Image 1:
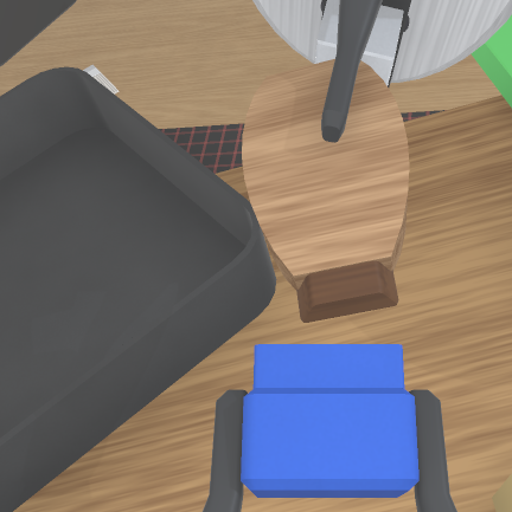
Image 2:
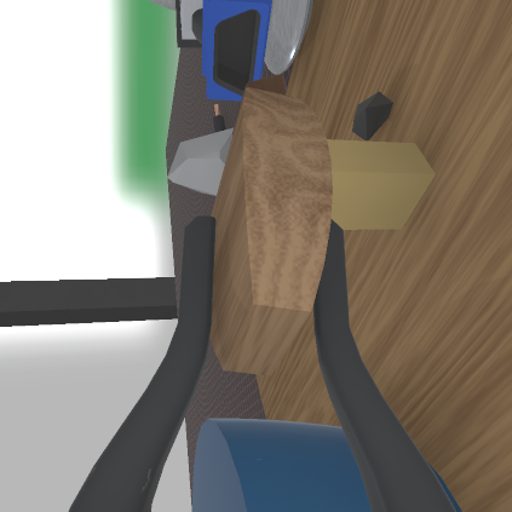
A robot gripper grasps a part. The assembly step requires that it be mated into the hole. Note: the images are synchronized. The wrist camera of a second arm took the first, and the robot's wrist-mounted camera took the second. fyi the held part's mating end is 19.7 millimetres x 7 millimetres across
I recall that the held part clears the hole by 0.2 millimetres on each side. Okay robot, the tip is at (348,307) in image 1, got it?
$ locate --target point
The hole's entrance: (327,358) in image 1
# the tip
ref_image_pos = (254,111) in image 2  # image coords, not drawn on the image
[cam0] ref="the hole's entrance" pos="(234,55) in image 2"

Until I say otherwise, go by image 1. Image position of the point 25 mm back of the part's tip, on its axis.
(330,196)

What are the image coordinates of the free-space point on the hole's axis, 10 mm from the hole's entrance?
(326,306)

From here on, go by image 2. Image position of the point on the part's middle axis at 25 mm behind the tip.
(257,194)

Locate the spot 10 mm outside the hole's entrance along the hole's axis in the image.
(234,86)

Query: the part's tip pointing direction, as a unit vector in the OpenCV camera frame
[0.01, -0.75, 0.66]

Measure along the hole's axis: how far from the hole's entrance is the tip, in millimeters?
12.4 mm

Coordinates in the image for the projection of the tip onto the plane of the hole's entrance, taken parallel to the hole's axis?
(254,73)

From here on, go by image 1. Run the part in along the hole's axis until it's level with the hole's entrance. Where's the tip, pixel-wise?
(349,367)

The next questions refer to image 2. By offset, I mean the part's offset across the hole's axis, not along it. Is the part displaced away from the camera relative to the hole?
Yes

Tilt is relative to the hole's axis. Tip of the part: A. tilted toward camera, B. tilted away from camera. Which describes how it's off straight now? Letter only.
B

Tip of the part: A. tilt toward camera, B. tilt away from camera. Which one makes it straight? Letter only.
A

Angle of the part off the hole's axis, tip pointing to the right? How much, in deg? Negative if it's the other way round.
-1

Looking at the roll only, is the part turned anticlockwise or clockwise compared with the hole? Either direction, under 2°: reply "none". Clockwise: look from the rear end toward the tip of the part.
Clockwise

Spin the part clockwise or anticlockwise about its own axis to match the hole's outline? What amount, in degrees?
9° anticlockwise
